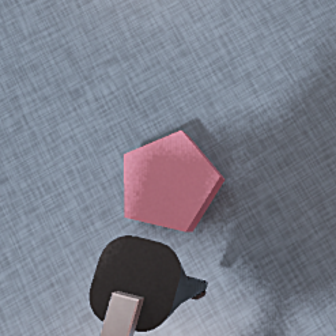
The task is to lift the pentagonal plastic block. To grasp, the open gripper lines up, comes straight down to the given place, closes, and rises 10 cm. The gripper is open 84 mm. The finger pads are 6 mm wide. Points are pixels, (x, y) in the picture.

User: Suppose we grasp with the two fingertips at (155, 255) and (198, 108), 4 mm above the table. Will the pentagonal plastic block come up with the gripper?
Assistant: Yes.
